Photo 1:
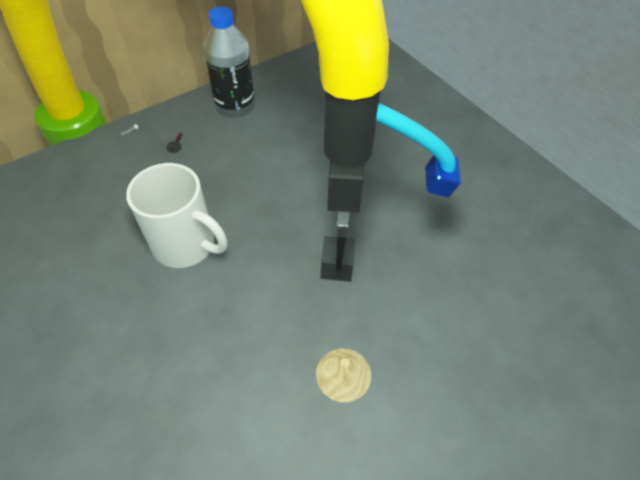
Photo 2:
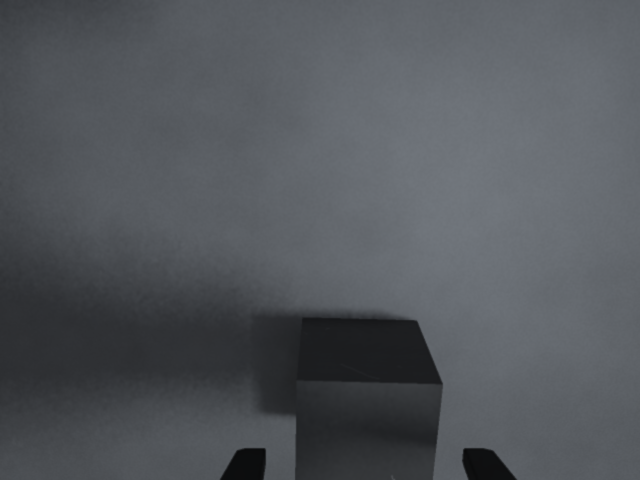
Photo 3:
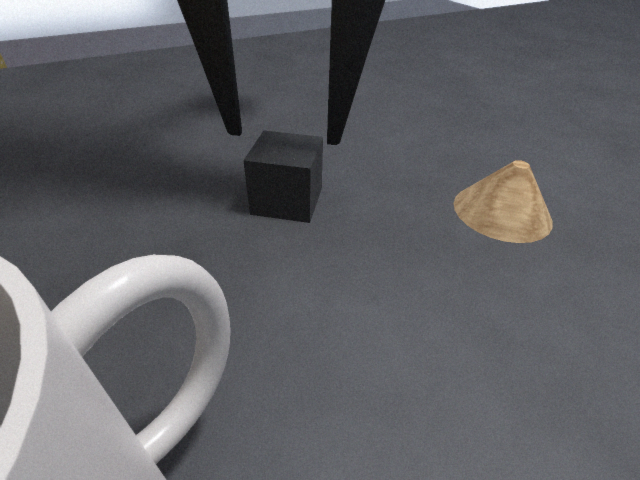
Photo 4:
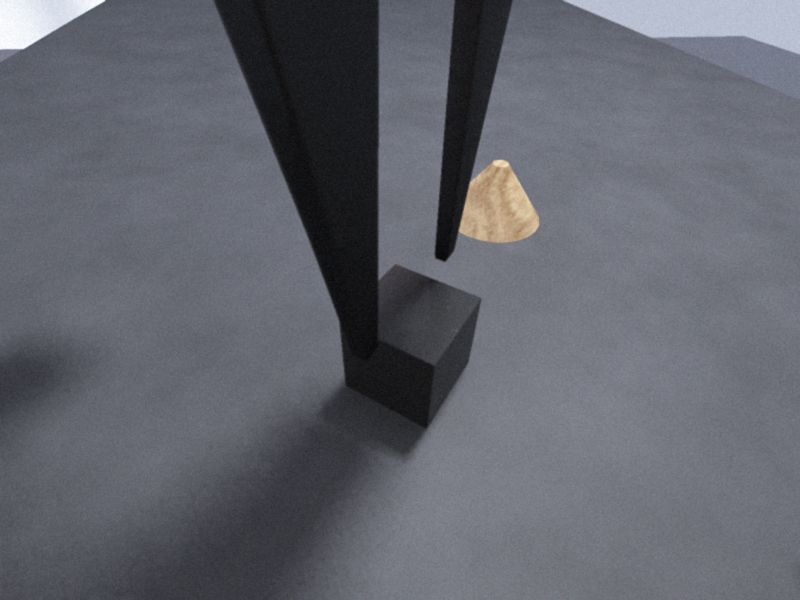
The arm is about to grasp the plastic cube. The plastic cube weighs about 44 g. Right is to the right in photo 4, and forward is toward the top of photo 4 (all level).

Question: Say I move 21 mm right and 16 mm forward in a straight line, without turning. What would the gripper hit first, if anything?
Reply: Nothing
